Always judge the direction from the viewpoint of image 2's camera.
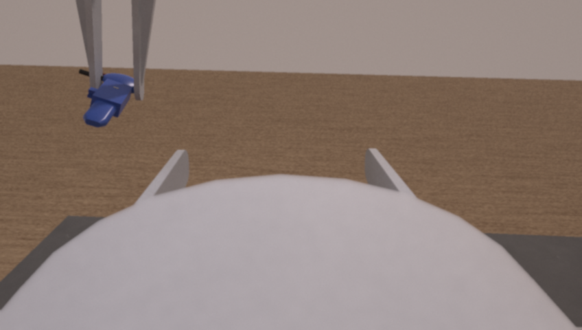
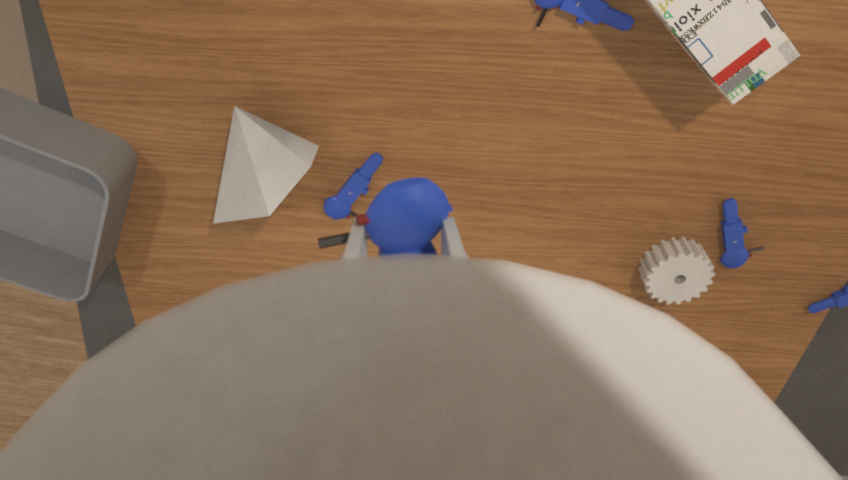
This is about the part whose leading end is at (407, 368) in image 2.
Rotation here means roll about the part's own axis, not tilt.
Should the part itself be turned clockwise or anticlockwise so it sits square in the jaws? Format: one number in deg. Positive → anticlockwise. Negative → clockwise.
-17
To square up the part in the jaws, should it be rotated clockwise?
Yes
